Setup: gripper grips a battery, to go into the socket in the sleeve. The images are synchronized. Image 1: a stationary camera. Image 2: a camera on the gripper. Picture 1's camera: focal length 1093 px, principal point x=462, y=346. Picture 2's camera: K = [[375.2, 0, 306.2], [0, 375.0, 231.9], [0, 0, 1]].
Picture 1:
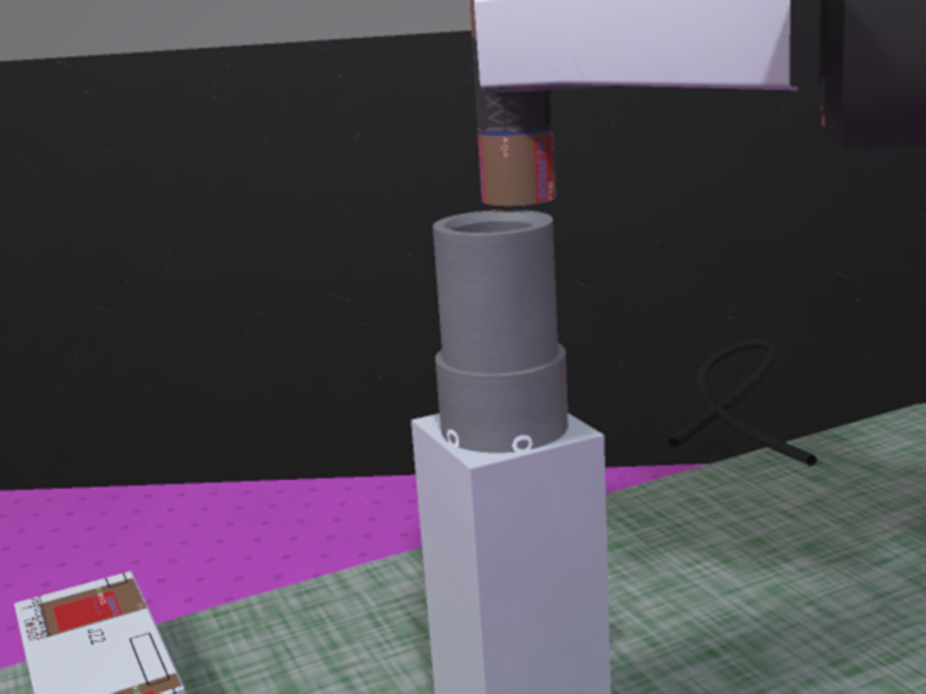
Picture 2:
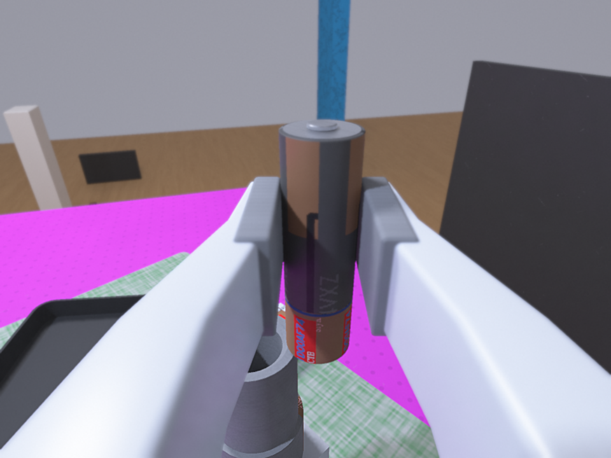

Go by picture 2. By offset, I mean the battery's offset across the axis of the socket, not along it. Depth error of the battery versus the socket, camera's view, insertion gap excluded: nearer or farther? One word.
nearer
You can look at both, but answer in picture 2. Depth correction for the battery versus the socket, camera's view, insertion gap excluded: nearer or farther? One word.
farther
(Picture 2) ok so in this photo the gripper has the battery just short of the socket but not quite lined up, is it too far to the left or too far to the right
too far to the right
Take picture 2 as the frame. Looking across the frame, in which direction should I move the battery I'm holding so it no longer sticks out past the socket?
To the left.
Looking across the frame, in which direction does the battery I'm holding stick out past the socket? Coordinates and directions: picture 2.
To the right.
